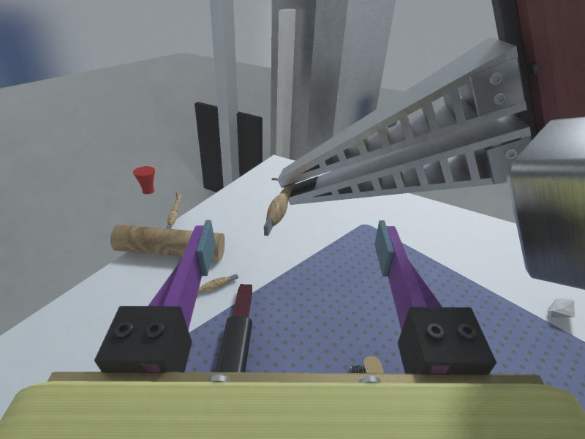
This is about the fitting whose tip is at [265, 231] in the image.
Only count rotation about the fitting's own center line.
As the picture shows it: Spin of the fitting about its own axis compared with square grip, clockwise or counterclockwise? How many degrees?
Clockwise, 24 degrees
